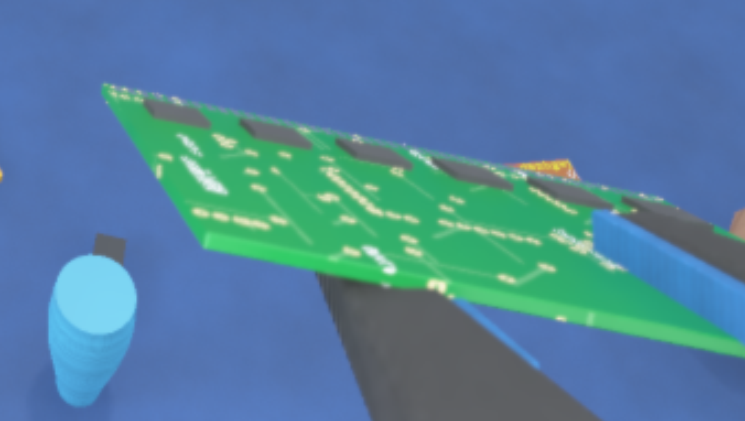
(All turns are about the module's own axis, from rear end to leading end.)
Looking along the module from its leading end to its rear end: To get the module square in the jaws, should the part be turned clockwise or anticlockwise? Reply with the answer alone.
clockwise
